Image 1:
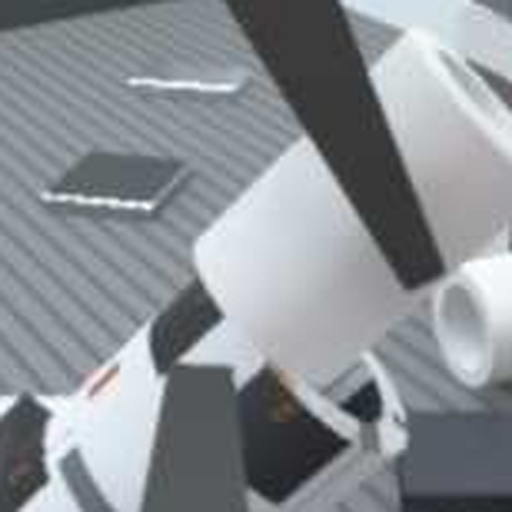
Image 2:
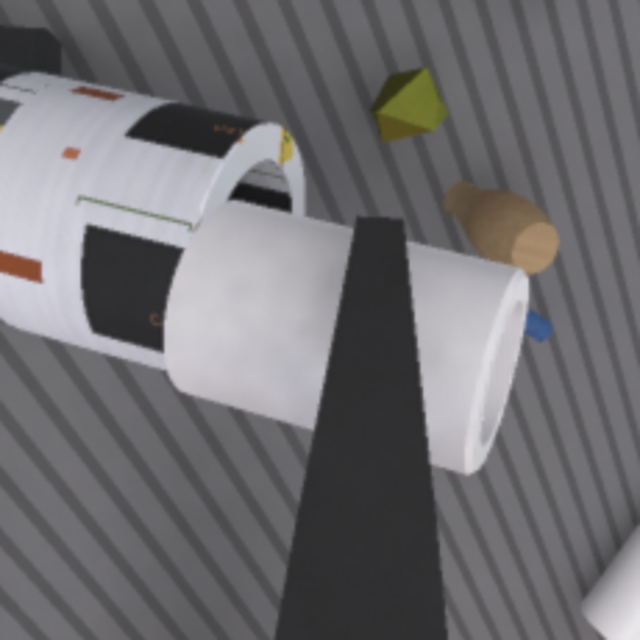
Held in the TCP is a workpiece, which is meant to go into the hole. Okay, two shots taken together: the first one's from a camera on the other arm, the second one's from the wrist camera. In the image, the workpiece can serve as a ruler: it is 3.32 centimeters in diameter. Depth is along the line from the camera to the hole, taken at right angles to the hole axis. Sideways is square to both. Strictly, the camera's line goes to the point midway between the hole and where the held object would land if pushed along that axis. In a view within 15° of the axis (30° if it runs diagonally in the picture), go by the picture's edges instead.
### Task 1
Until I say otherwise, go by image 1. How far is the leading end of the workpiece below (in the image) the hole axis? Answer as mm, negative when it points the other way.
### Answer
-10.8
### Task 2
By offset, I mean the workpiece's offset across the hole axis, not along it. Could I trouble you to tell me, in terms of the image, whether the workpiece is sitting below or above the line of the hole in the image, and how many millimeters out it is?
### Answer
Above, 10.8 mm
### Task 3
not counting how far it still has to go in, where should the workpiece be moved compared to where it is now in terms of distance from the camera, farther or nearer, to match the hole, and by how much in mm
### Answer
farther, 8.0 mm
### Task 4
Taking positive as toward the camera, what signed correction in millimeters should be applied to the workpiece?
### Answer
-8.0 mm
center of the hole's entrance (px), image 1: (317, 346)
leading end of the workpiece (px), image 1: (265, 310)
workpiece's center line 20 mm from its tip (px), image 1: (349, 231)
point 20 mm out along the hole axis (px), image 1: (400, 272)
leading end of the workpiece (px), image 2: (216, 297)
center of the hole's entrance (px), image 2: (251, 255)
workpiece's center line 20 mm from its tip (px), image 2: (326, 326)
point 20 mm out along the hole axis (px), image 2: (355, 282)
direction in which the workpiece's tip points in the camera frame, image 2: [-0.94, -0.24, 0.22]
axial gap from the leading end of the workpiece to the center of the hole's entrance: 0.1 mm
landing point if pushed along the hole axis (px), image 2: (215, 297)
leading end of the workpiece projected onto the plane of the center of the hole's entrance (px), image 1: (265, 310)
